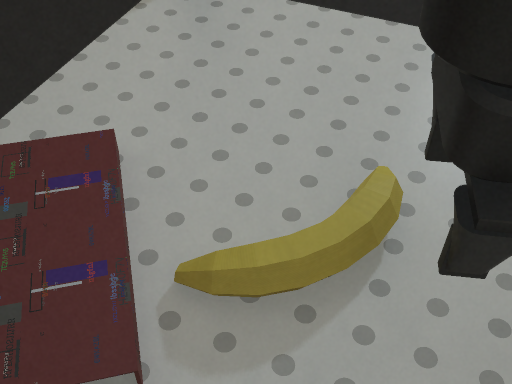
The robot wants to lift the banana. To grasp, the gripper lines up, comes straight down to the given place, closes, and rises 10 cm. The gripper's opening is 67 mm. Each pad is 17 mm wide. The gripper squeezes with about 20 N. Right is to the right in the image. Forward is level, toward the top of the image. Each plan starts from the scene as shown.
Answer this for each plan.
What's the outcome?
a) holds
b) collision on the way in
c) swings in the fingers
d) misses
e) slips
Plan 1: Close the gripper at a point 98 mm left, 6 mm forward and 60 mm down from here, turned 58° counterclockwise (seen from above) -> e
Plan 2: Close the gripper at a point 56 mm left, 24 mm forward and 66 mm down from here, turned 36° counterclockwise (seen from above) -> a
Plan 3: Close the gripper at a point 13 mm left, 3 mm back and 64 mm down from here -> b
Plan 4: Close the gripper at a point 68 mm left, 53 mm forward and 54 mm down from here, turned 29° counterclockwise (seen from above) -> b
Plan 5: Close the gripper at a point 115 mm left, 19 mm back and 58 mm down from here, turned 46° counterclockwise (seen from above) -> e
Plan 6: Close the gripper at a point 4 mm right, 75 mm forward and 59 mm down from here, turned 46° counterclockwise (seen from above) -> e
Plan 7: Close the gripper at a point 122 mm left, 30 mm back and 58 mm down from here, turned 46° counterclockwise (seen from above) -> d
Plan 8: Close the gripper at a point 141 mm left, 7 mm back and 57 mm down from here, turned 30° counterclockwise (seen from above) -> d
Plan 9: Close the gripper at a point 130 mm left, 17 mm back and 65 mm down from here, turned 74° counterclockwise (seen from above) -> b
